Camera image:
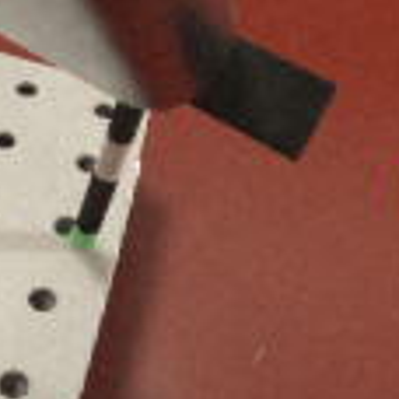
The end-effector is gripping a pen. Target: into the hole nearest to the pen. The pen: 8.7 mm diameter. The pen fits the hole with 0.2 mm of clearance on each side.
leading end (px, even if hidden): (81, 242)
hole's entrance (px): (67, 225)
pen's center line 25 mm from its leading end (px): (99, 195)
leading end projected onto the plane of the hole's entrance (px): (81, 242)
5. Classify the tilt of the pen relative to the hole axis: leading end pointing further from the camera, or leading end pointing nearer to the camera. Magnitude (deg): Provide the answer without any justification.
1° further
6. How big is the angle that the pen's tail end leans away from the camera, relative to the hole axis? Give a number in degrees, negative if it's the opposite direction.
-1
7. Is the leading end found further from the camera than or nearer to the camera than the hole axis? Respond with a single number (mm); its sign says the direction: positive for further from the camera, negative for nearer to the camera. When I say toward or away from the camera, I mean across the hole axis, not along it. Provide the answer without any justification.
-5.8
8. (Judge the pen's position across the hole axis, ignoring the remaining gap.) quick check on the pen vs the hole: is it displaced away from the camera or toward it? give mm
toward the camera, 5.8 mm
